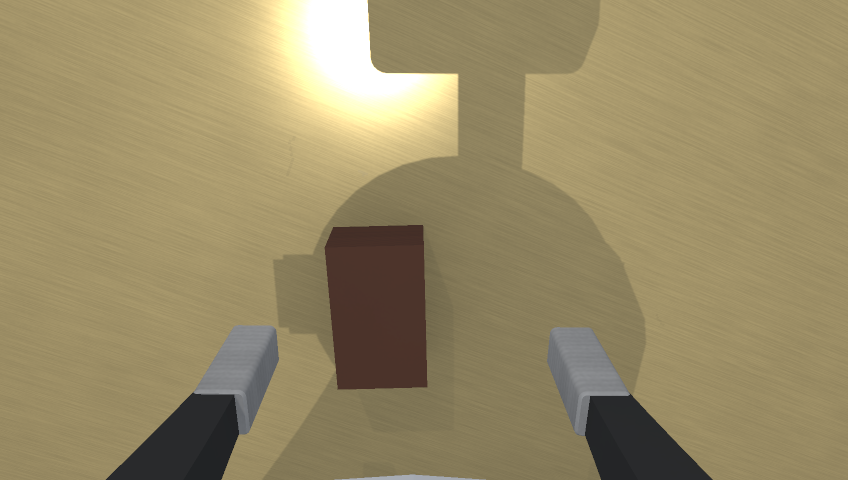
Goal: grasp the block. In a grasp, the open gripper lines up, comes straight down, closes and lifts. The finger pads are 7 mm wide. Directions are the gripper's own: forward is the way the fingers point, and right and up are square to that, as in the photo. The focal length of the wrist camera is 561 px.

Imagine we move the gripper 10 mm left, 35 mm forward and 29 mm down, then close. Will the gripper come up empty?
No
